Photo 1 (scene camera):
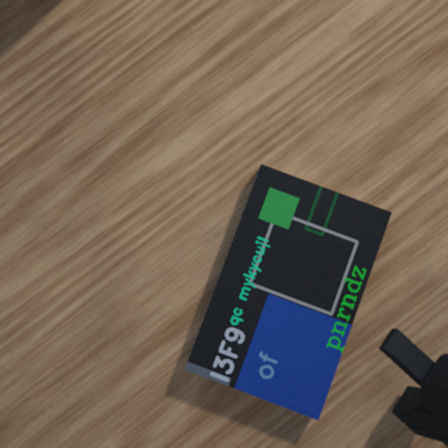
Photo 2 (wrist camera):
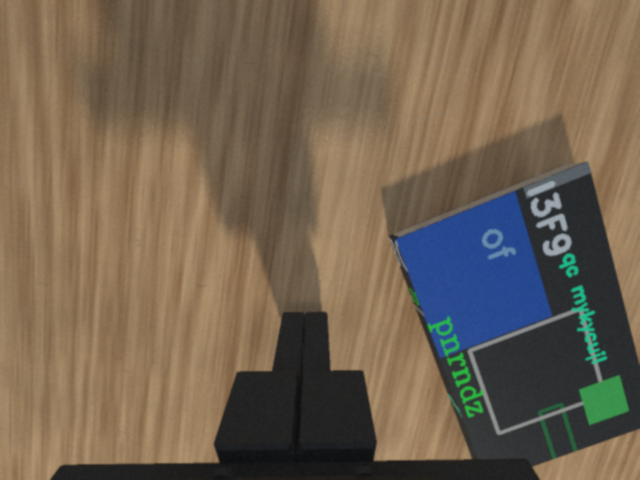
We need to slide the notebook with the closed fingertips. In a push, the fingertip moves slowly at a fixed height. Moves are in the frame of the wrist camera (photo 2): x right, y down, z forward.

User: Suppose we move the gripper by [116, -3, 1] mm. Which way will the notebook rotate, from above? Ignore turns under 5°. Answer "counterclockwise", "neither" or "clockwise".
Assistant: clockwise

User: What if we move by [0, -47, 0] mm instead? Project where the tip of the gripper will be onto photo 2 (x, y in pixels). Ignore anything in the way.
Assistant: [305, 230]
